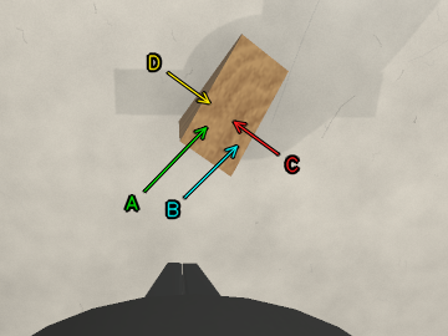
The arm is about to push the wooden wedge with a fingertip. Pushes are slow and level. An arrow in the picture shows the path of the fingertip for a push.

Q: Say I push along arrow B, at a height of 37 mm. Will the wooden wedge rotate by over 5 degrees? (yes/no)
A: yes
